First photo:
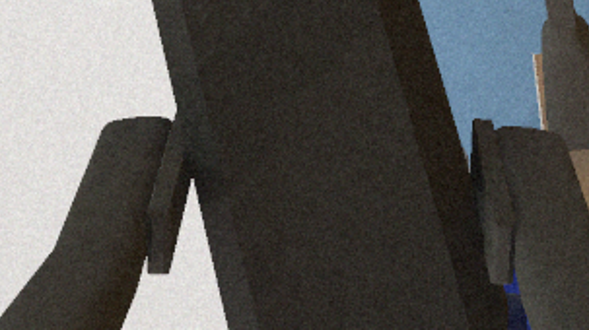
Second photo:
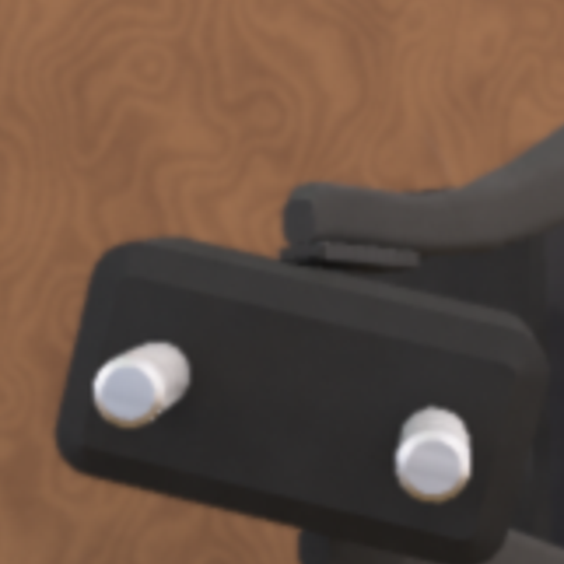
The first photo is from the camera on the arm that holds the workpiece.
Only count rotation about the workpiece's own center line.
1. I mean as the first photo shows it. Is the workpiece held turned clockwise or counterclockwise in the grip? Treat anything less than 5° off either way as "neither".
Counterclockwise
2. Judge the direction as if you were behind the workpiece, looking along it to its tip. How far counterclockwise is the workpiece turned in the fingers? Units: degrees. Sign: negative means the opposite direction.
17
